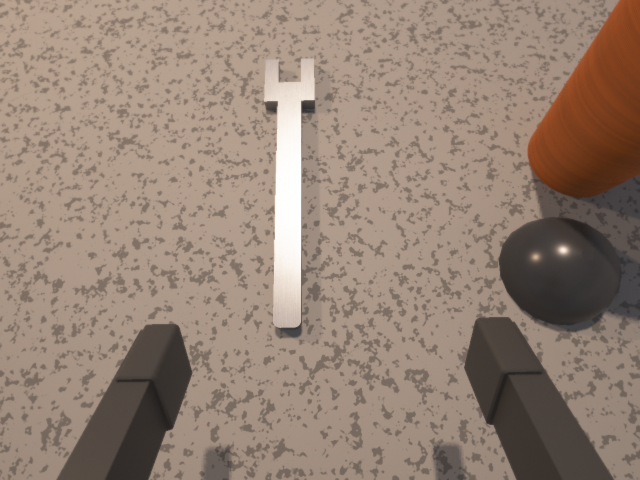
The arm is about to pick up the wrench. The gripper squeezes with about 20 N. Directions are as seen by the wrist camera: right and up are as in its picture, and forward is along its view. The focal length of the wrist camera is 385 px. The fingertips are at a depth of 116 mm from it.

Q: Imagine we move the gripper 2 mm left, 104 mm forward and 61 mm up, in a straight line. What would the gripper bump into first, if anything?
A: The table
